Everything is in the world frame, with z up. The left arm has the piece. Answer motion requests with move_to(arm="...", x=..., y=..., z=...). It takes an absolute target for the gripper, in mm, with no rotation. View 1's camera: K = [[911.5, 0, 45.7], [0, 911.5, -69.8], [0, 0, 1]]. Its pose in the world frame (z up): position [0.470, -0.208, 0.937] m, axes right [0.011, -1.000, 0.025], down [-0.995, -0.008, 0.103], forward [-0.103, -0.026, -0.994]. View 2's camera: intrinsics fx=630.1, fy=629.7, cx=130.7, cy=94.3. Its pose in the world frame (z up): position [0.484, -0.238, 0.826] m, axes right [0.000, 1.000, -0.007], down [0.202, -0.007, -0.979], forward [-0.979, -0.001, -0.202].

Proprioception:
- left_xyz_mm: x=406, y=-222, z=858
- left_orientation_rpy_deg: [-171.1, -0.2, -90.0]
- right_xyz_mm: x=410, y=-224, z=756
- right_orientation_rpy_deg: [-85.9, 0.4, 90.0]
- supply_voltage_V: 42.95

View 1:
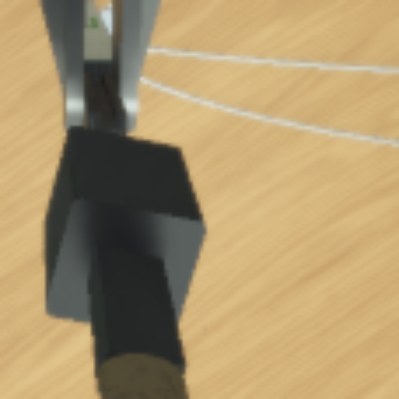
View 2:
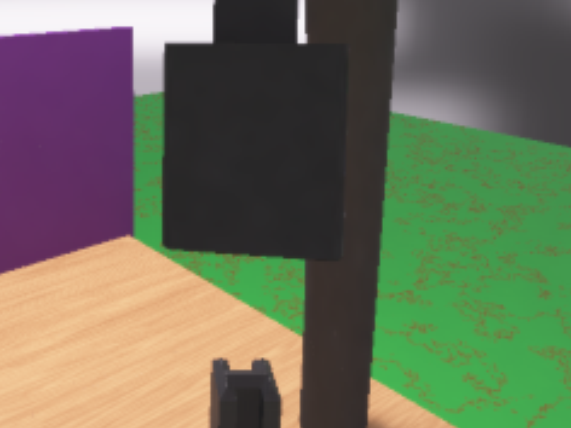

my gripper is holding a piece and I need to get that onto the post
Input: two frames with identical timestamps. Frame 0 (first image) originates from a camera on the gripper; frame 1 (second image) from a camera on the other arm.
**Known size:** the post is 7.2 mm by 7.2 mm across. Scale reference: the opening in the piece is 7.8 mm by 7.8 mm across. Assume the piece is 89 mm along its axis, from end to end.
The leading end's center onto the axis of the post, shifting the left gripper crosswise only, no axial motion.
move_to(arm="left", x=410, y=-223, z=858)
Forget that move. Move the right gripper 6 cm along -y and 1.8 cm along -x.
move_to(arm="right", x=392, y=-284, z=756)
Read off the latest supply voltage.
42.95 V
